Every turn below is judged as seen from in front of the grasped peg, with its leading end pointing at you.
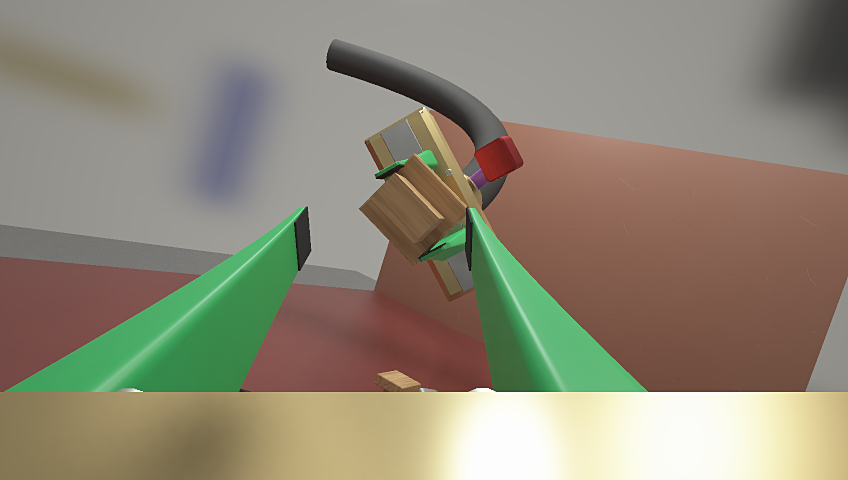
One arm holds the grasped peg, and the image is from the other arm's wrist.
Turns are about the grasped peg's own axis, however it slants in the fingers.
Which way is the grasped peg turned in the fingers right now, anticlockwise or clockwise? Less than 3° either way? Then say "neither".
anticlockwise
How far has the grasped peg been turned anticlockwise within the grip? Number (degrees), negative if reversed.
16
